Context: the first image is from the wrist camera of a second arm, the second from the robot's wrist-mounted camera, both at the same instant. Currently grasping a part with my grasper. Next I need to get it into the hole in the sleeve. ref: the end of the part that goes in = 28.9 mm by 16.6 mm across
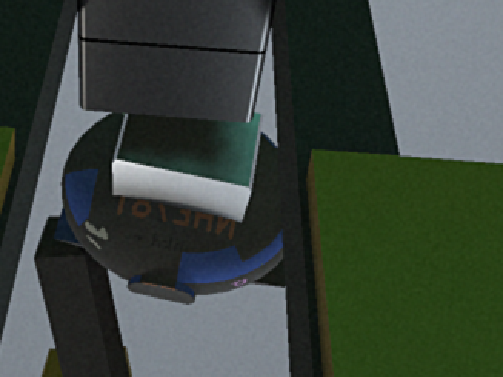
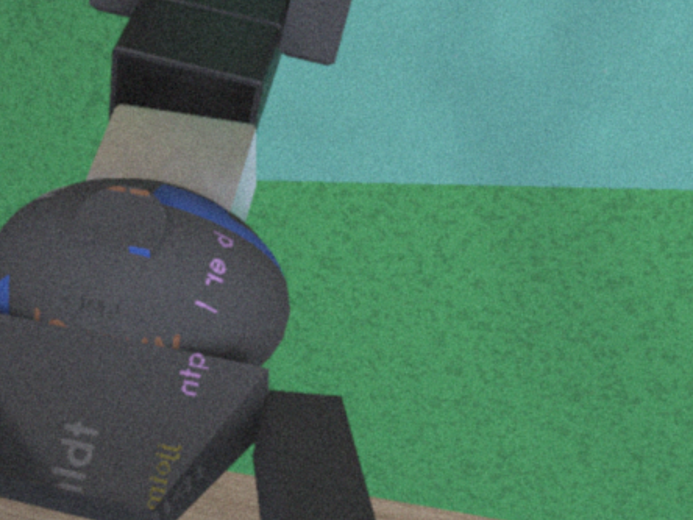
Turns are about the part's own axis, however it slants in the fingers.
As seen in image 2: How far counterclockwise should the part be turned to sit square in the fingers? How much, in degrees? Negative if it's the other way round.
-10
